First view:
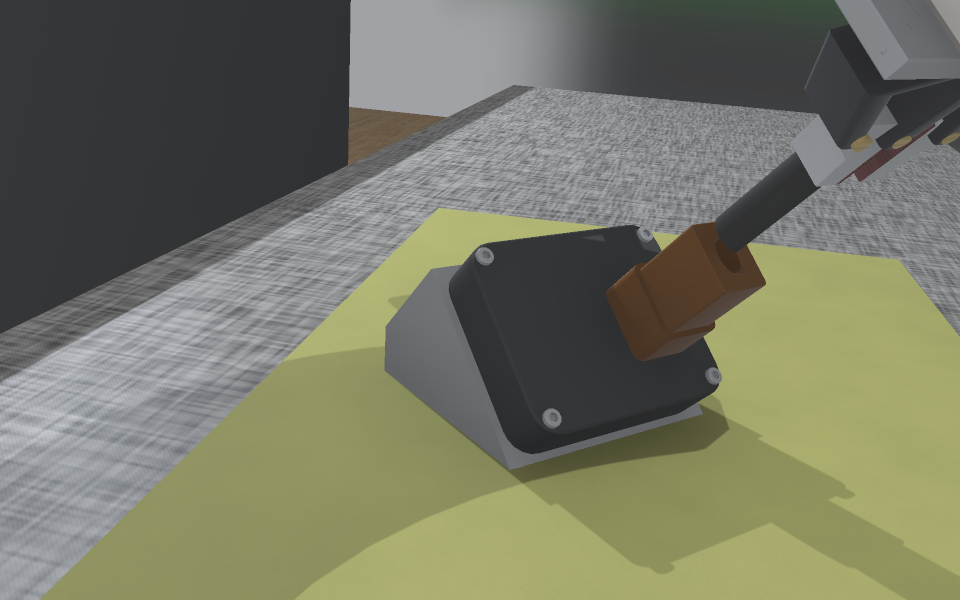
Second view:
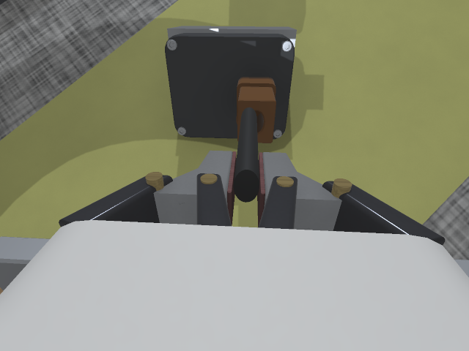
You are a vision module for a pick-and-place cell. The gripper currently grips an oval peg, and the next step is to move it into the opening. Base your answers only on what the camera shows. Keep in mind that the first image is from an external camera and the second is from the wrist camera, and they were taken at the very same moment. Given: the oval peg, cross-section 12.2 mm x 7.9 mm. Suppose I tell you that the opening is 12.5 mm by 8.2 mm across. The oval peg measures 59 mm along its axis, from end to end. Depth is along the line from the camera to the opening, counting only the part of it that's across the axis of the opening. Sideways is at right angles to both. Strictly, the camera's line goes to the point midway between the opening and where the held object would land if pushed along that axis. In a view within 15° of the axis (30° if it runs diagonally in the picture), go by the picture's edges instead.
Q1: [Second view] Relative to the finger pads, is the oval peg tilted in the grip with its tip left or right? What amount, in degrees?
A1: 0°

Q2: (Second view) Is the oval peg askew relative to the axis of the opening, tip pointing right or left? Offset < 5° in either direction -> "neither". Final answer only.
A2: neither

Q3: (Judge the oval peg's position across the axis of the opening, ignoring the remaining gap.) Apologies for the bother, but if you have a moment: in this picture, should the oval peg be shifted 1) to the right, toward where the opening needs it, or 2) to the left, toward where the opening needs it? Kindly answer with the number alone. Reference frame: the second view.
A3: 1

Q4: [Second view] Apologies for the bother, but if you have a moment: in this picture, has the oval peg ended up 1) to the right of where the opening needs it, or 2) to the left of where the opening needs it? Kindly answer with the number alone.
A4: 2

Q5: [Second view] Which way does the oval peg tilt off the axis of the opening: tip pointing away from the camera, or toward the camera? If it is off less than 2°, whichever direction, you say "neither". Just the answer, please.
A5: neither

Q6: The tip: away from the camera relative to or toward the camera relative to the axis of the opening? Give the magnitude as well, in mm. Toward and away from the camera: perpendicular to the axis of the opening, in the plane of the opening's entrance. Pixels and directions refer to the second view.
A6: 4.2 mm toward

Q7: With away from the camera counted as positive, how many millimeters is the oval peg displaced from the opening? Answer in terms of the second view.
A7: -4.2 mm
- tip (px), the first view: (727, 234)
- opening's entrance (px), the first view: (729, 254)
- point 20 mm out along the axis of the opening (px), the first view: (773, 219)
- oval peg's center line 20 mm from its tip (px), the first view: (772, 197)
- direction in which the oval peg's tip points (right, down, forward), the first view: [-0.42, 0.46, 0.78]
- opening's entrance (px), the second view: (255, 122)
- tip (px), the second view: (248, 119)
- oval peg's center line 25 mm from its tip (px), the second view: (248, 140)
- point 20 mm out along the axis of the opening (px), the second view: (256, 138)
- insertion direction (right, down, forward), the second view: [0.06, -0.54, 0.84]
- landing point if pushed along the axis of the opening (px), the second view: (249, 115)
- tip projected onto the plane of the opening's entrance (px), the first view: (715, 244)
